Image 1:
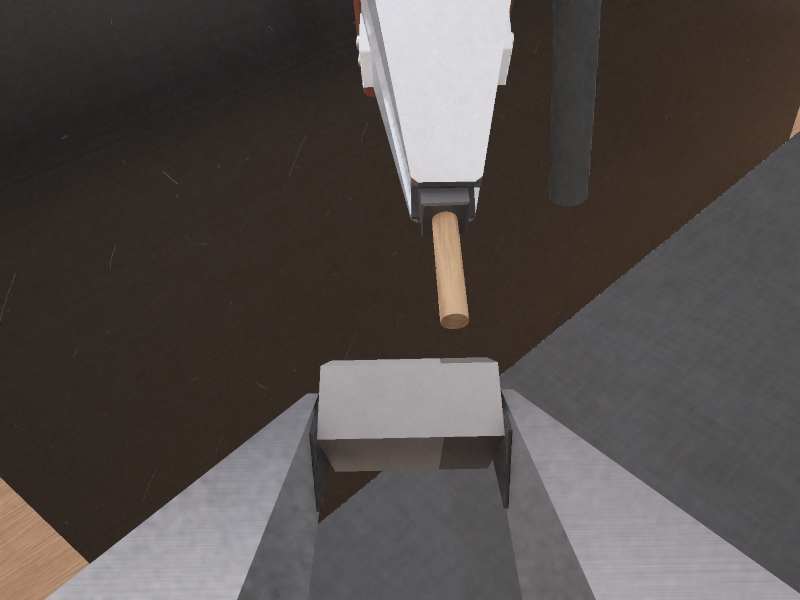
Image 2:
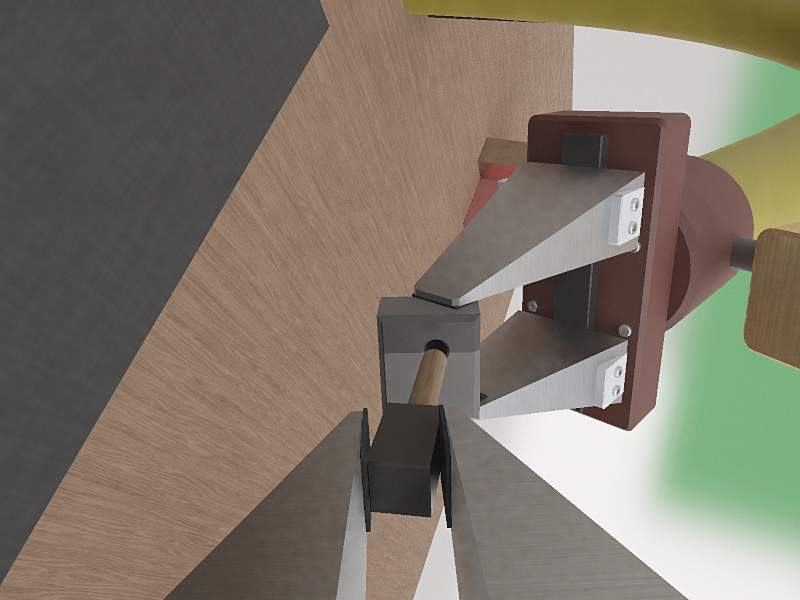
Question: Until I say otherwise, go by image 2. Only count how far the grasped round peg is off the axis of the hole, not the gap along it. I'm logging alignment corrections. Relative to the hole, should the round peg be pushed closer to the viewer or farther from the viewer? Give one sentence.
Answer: It should be pushed farther from the viewer.

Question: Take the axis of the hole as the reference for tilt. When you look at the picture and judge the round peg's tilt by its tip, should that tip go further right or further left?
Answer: The tip should go further left.
